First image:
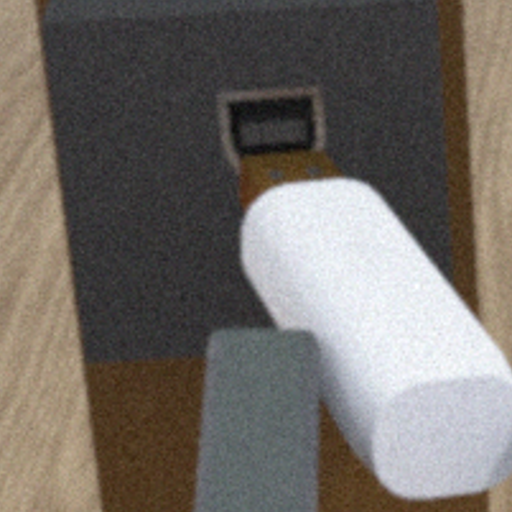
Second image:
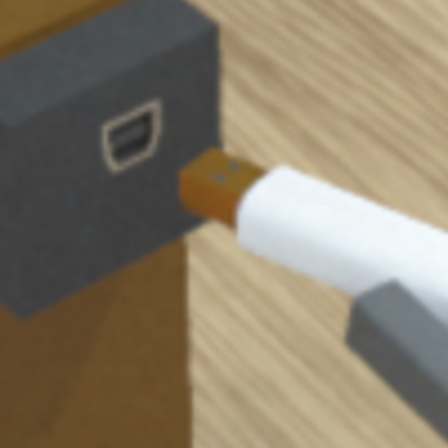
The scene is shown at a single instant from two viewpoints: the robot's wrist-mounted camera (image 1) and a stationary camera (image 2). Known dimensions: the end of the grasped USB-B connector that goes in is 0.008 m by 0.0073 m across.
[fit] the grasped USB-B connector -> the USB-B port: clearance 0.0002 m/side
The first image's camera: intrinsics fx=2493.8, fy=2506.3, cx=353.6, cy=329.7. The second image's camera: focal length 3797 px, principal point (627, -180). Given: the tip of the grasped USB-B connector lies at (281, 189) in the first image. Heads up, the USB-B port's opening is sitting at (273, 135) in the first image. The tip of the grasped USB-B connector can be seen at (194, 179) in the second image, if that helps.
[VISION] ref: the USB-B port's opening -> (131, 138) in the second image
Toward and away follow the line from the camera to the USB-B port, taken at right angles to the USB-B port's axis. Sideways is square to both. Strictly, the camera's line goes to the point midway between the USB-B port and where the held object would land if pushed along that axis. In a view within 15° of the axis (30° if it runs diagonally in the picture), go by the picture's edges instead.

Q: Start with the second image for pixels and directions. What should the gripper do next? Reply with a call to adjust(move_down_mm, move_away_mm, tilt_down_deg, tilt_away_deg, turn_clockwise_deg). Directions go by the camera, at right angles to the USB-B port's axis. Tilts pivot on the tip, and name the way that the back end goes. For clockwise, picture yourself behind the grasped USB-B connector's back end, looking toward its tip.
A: adjust(1.0, -0.8, 13, -9, -4)
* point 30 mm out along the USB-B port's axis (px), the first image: (259, 263)
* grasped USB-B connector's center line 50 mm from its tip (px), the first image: (437, 416)
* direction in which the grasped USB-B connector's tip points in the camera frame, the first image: [-0.26, -0.39, 0.88]
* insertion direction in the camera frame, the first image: [0.01, -0.44, 0.90]
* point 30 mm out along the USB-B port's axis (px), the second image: (258, 237)
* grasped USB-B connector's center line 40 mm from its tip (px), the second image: (422, 274)
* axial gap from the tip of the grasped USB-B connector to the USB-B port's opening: 13.6 mm
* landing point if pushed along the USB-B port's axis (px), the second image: (138, 135)
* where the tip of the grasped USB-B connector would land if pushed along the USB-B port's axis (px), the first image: (286, 135)
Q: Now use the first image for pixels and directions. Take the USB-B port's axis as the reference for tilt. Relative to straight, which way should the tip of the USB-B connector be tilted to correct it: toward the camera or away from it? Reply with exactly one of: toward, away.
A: toward
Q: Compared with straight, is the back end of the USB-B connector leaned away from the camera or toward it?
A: Toward the camera
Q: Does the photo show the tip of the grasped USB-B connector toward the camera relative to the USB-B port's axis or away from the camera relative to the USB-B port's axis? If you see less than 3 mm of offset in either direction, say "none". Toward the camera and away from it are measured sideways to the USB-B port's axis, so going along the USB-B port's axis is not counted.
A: none
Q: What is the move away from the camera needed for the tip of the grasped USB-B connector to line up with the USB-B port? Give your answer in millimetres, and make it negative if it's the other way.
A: +0.1
